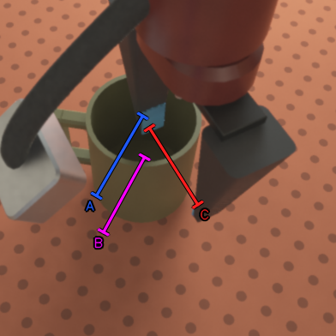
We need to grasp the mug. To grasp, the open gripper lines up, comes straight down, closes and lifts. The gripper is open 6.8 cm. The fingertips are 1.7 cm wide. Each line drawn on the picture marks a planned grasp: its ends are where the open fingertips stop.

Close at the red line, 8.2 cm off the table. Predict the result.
It's held firmly, and lifts cleanly.
